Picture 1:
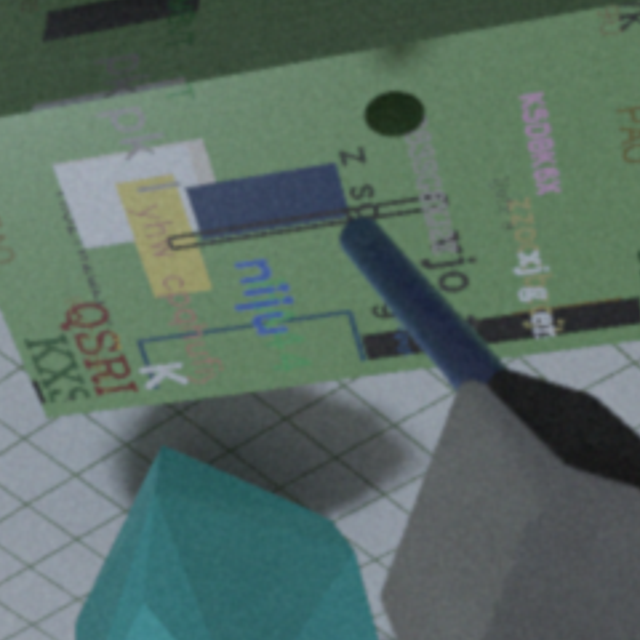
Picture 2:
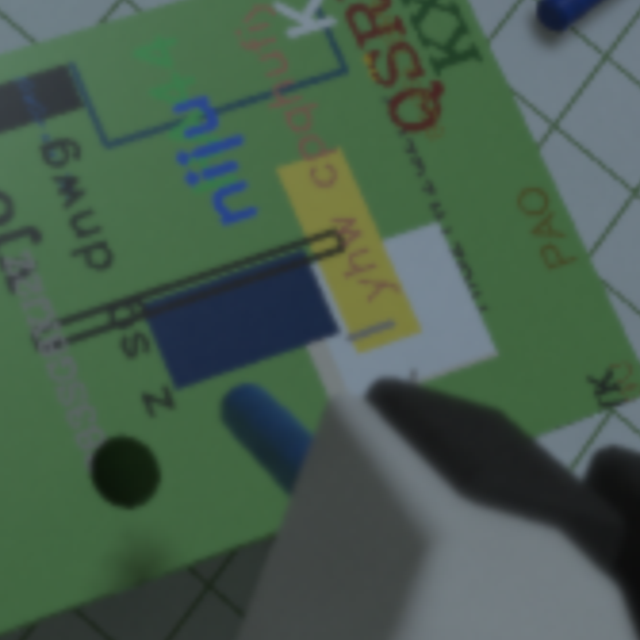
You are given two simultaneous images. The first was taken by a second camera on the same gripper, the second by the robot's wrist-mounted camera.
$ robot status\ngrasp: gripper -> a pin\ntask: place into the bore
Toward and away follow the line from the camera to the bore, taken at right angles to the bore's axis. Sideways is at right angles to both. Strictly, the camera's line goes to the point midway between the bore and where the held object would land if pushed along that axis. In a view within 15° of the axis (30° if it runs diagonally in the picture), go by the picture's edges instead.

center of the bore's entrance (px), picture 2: [125, 472]
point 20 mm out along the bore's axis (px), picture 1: [406, 257]

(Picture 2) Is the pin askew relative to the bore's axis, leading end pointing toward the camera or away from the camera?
away

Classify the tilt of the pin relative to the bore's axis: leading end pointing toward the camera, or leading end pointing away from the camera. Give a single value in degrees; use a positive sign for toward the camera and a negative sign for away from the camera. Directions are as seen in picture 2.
-21
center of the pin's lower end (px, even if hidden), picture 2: [246, 409]
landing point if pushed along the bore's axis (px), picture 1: [353, 125]

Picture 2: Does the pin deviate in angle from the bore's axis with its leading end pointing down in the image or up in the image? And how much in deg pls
17° up

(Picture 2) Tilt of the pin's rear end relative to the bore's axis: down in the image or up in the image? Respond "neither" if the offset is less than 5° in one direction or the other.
down
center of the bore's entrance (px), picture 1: [394, 114]
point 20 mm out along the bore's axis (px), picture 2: [221, 420]

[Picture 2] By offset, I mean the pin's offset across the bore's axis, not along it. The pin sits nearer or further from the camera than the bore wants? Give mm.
Further, 4.0 mm.

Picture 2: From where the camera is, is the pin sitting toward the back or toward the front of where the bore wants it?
back
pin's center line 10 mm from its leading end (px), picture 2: [277, 441]
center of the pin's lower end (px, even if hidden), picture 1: [359, 236]
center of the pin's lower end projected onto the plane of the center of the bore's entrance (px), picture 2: [168, 450]

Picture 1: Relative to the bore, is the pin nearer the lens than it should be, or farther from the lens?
Farther

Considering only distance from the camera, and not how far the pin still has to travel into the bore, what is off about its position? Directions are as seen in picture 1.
It is too far from the camera
